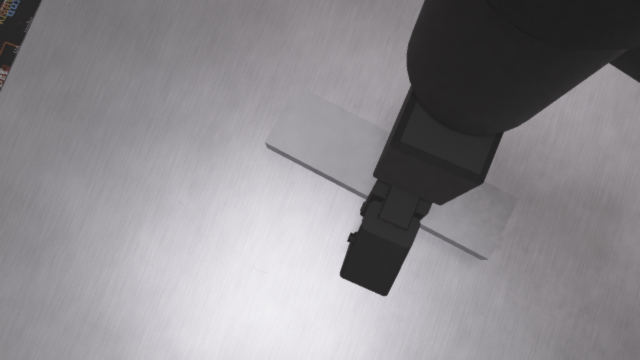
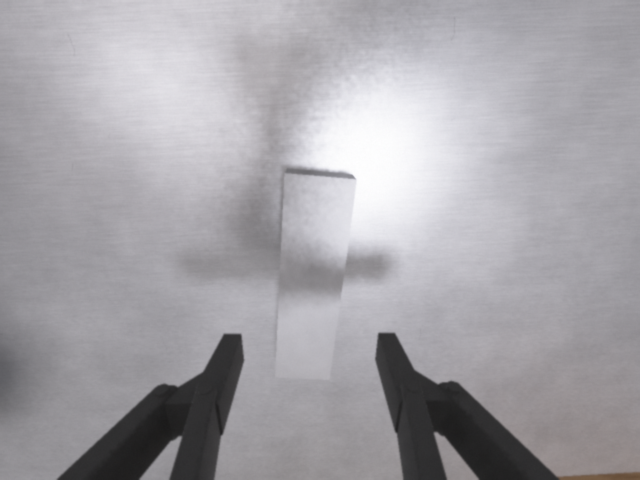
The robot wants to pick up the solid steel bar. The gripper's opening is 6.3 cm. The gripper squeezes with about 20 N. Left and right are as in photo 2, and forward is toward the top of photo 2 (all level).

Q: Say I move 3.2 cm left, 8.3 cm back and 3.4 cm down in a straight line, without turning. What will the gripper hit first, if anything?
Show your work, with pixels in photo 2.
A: Path of the gripper's tip: (310, 347) to (264, 408)
Height above the table: 7.0 cm to 3.6 cm
Nothing is in the way.
Answer: Nothing
